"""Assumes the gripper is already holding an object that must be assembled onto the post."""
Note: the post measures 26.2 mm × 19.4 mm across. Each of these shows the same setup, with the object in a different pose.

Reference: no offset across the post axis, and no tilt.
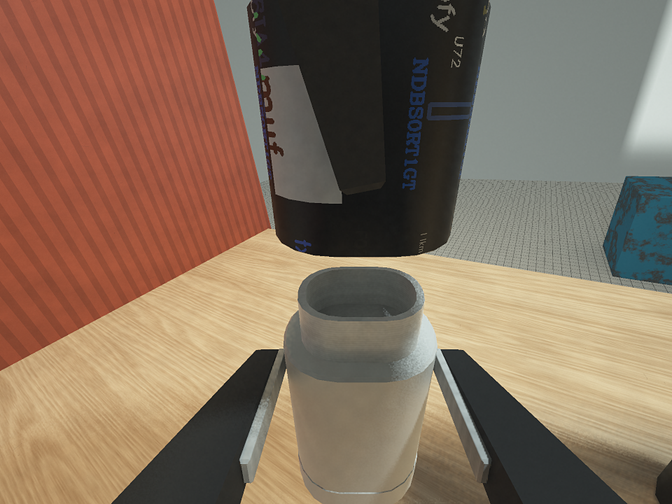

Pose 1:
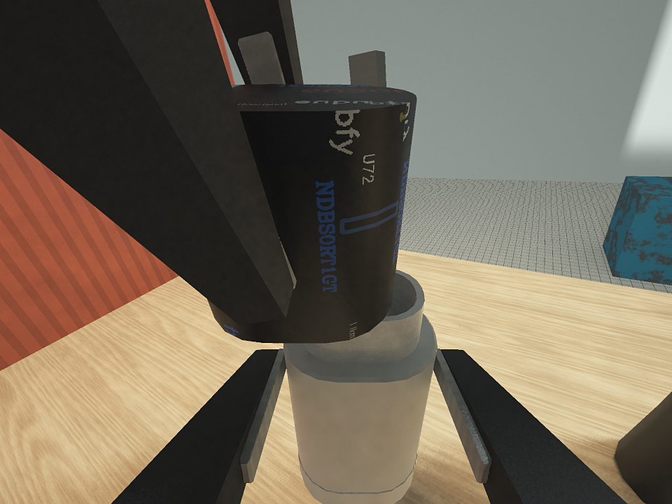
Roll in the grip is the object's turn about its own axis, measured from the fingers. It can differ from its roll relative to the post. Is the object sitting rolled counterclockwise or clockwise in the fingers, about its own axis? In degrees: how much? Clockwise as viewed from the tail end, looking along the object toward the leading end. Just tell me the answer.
0 degrees
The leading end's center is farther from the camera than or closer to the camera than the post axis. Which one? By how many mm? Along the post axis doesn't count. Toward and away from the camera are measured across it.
closer, 6.0 mm
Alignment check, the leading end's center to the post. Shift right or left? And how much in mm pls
right, 10.7 mm
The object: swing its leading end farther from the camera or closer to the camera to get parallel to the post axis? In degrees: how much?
closer, 8 degrees
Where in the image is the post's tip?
(360, 290)

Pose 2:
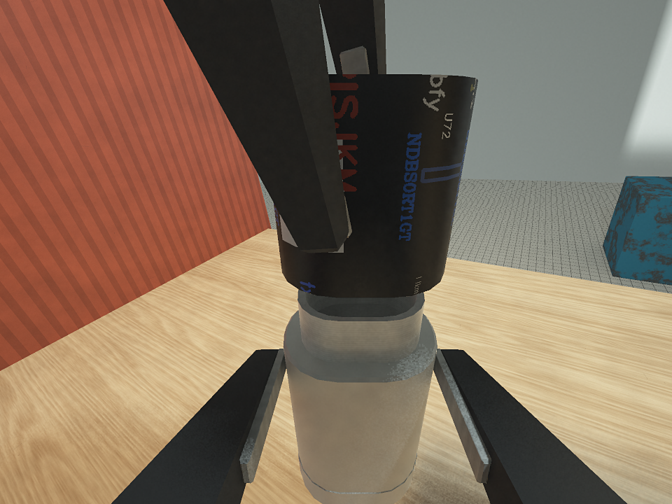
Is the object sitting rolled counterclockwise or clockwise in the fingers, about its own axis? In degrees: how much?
counterclockwise, 16 degrees
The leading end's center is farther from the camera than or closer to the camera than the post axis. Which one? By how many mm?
farther, 0.2 mm
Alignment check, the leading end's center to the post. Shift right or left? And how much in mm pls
left, 0.2 mm
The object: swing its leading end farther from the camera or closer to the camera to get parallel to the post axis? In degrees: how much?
0 degrees
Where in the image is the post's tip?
(360, 290)

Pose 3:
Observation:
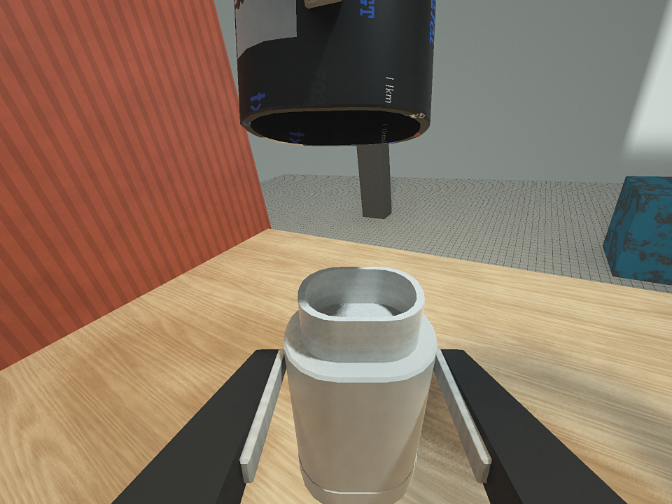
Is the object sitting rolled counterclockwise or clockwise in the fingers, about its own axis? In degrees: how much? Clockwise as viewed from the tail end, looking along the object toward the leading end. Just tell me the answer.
clockwise, 5 degrees
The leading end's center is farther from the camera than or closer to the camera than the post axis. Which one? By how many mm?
farther, 3.6 mm
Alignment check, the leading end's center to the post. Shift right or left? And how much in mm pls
right, 4.7 mm
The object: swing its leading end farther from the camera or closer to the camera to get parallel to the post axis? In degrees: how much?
farther, 19 degrees
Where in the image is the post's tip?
(360, 290)

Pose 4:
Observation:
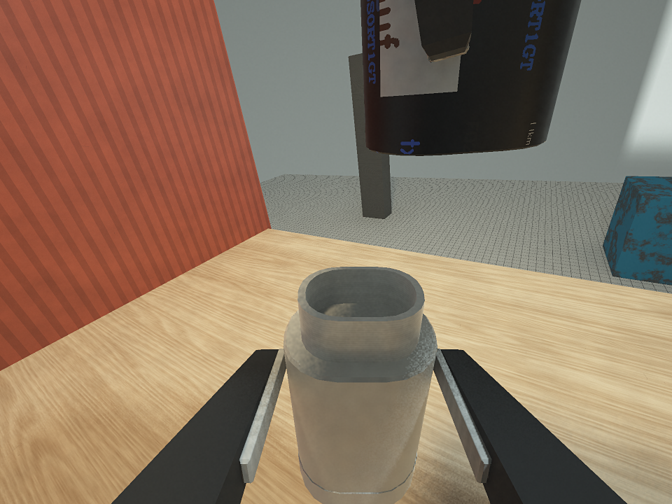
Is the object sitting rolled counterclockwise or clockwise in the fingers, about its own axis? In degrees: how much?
counterclockwise, 19 degrees
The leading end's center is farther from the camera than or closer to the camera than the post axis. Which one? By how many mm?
farther, 10.8 mm
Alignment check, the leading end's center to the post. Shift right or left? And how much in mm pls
left, 14.6 mm
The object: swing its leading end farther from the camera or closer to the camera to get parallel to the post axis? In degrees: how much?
closer, 2 degrees
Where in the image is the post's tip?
(360, 290)

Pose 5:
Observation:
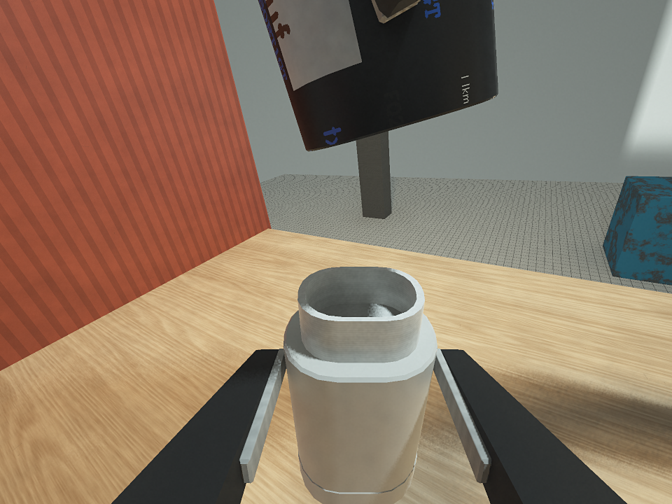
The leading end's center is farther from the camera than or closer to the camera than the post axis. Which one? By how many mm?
farther, 3.9 mm
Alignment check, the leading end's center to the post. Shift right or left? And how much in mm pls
left, 5.0 mm
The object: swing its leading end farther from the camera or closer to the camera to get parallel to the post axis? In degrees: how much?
farther, 1 degree
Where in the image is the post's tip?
(360, 290)
